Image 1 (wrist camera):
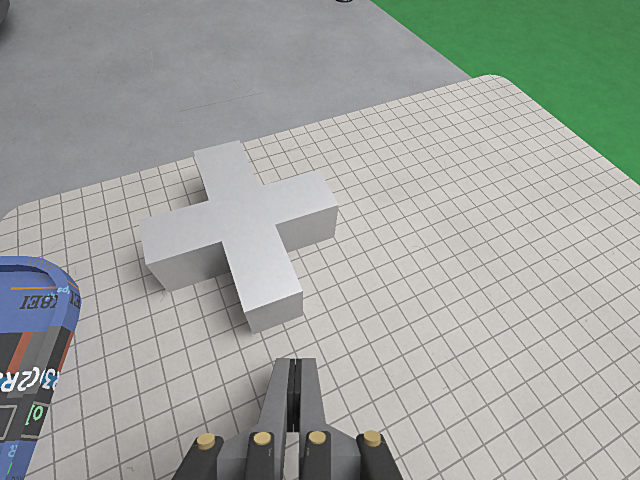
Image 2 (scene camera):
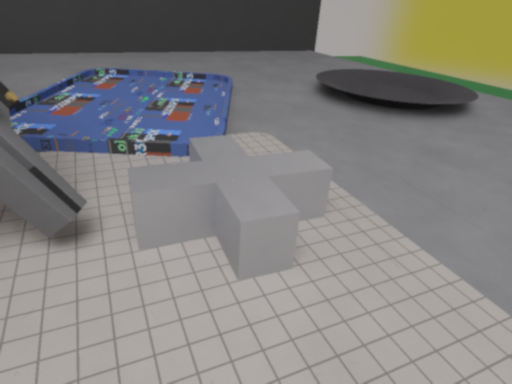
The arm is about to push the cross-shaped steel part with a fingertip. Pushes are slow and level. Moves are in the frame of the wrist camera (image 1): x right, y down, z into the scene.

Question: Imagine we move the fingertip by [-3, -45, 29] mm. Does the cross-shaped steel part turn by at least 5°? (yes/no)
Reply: yes
